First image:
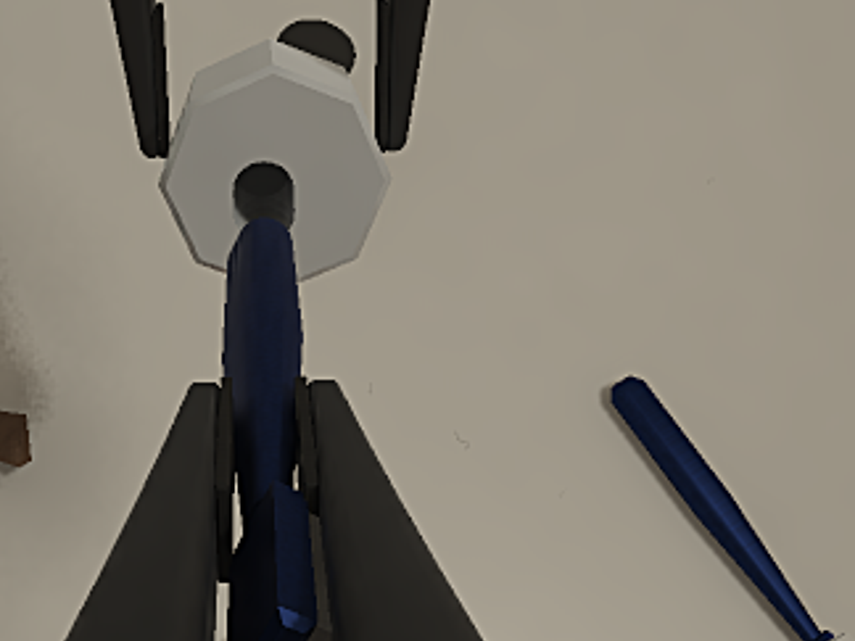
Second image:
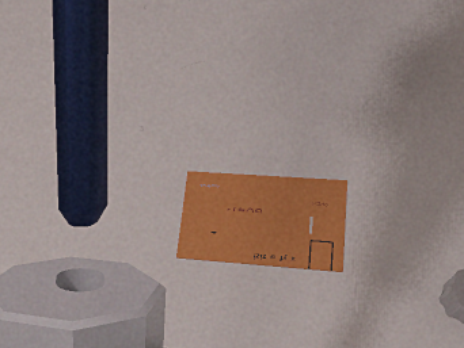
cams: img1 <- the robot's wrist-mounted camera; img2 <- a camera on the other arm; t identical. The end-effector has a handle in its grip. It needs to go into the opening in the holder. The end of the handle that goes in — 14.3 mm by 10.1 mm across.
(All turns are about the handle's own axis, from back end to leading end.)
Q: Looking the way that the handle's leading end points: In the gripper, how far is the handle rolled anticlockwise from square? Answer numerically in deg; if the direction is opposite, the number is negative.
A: -27
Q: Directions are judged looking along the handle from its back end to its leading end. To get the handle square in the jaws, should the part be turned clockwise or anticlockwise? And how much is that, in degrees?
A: Anticlockwise, 27°
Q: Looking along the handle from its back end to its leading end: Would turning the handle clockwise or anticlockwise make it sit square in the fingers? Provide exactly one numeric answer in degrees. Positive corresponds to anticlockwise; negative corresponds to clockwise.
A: 27
